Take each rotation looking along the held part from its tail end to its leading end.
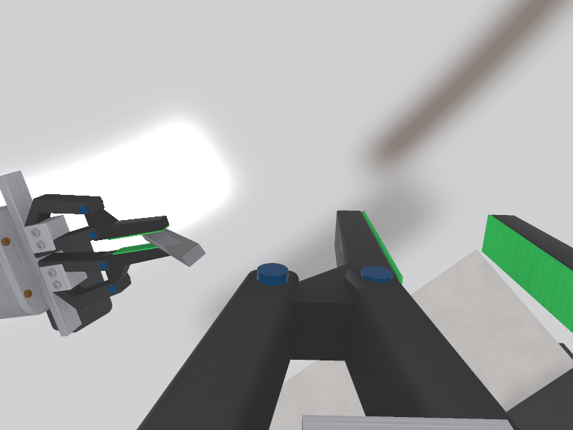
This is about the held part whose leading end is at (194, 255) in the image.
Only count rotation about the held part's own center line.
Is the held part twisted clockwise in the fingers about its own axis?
Yes

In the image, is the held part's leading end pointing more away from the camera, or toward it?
Toward
